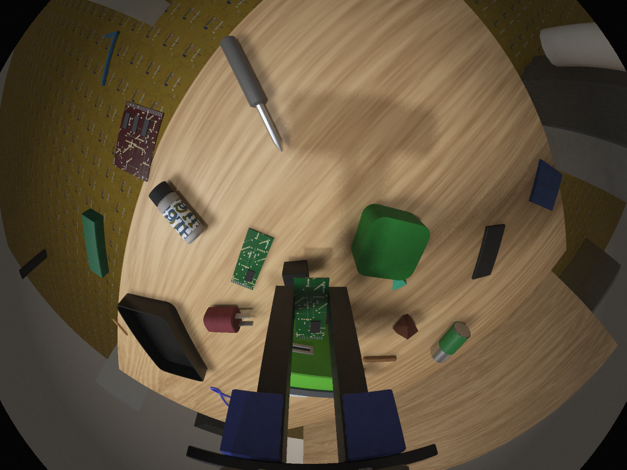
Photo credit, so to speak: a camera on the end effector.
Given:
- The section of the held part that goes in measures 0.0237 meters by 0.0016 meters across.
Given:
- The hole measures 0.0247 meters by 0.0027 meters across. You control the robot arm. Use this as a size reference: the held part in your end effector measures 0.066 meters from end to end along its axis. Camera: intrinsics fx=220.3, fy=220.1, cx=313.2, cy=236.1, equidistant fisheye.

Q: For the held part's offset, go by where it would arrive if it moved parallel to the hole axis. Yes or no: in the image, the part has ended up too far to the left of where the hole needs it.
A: No

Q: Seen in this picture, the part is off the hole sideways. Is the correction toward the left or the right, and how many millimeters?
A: Toward the left, 7 mm

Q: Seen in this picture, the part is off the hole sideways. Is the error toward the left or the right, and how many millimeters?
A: Toward the right, 7 mm

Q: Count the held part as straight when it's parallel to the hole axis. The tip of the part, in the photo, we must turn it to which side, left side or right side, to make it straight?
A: left
